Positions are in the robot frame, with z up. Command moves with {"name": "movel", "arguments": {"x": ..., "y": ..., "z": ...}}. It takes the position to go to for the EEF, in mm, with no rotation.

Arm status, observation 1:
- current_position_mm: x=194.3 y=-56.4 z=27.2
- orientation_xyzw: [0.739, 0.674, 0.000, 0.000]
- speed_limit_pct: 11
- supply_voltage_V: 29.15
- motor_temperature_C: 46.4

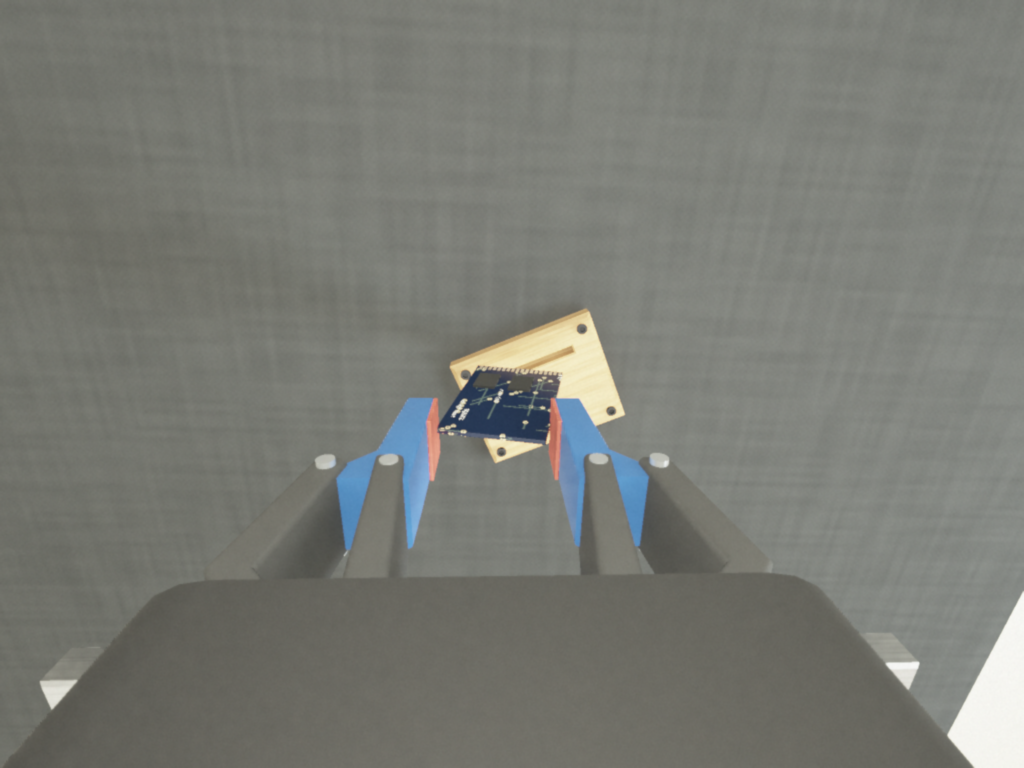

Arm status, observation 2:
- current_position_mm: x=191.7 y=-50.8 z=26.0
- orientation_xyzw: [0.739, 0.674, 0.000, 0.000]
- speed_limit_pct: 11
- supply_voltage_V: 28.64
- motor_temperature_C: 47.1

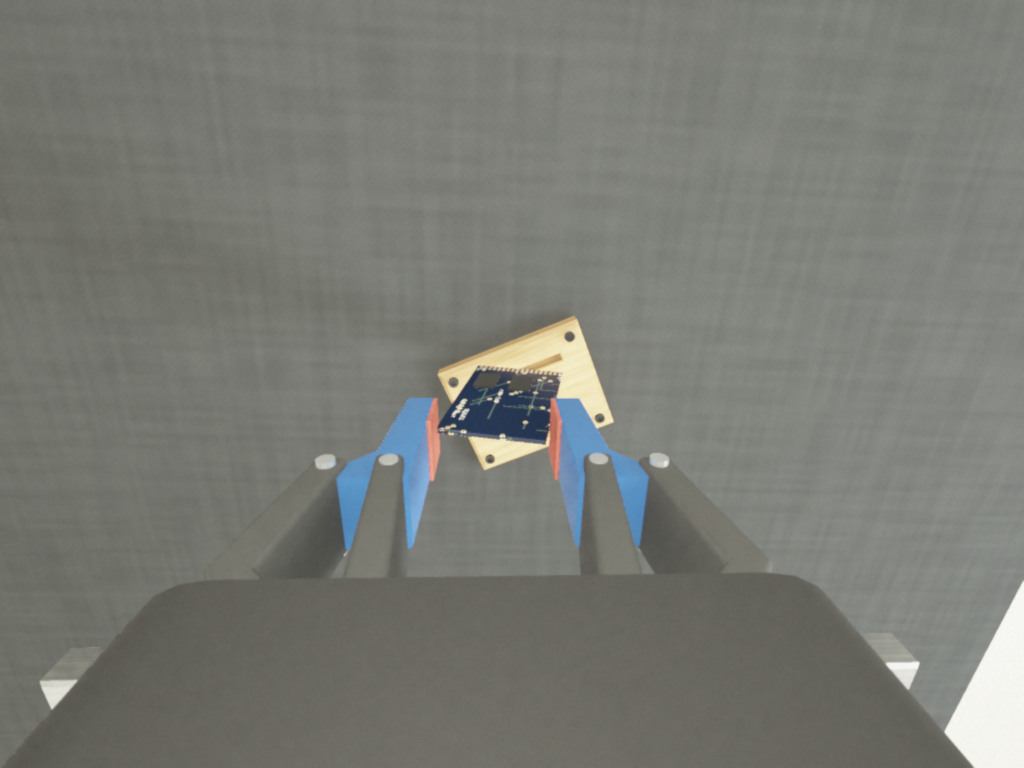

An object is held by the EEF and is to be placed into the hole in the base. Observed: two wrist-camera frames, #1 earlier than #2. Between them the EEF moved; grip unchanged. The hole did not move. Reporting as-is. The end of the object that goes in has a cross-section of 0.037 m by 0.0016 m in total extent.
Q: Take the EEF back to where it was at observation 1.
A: {"name": "movel", "arguments": {"x": 194.3, "y": -56.4, "z": 27.2}}
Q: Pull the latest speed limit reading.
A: 11%
